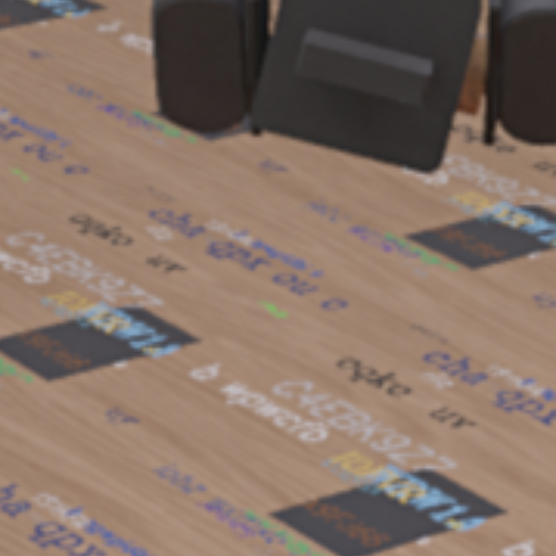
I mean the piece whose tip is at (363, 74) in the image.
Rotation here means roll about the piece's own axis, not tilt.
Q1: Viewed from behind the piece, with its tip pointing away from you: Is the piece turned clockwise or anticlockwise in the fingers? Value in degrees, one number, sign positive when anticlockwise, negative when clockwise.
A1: 13
